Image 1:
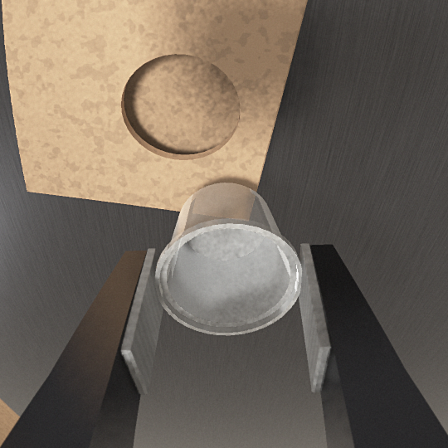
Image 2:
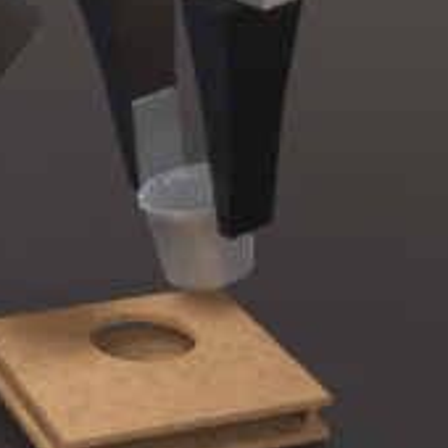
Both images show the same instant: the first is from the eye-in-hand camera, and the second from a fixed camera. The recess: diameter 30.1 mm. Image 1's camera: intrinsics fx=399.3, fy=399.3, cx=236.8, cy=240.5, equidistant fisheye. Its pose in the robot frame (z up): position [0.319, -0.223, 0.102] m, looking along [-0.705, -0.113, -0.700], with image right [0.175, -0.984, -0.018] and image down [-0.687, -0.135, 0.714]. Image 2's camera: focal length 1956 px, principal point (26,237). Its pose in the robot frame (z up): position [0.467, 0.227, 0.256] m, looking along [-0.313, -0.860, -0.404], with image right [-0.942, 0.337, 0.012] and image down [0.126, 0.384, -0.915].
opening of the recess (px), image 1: (179,110)
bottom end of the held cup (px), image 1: (225,224)
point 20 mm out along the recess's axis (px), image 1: (166,154)
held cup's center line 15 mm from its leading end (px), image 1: (227,258)
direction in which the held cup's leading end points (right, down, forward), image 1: [-0.06, -0.58, 0.81]
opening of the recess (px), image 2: (142,337)
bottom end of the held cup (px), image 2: (208,267)
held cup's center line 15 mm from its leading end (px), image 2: (201,220)
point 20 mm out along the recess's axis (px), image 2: (145,271)
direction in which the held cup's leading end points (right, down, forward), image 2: [0.18, 0.89, 0.42]
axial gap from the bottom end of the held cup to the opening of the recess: 10.1 mm
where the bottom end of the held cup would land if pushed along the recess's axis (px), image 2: (207,299)
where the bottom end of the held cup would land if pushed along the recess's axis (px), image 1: (226,200)
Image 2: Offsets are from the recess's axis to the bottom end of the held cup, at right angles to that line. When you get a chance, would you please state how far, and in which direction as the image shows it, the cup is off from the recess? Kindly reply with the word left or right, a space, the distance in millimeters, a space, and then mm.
right 17.6 mm
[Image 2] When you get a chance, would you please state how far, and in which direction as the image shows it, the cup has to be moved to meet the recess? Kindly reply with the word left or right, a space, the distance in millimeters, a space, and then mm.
left 17.6 mm
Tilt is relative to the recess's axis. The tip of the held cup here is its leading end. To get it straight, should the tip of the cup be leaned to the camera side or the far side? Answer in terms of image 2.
Lean it 2.2° to the camera side.
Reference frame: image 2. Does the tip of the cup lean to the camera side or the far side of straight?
It leans to the far side, by 2.2°.
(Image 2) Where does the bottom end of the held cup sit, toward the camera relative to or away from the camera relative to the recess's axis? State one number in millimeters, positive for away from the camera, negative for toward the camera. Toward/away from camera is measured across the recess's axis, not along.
25.9
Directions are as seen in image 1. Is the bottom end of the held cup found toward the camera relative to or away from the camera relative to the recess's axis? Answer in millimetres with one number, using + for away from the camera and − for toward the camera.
26.9
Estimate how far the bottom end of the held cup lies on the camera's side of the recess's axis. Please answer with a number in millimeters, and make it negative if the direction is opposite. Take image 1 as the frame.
-26.9
